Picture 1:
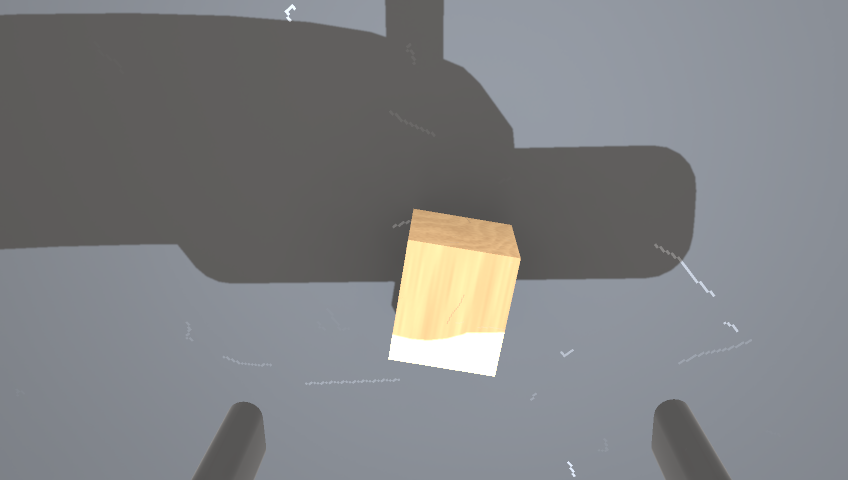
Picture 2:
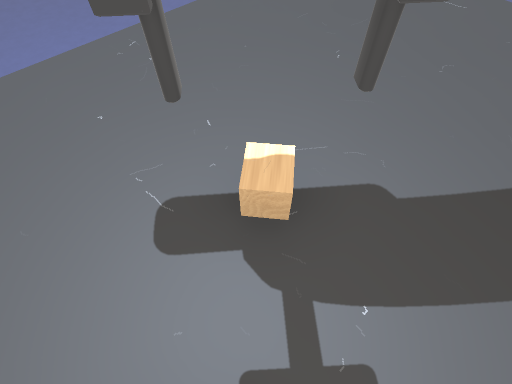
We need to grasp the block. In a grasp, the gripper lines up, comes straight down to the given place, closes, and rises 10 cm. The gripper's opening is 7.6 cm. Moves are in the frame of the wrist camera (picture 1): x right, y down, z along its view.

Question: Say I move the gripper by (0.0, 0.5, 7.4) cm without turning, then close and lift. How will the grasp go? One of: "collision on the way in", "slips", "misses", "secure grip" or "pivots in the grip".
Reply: misses

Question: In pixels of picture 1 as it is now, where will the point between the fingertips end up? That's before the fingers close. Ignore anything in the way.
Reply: (446, 380)
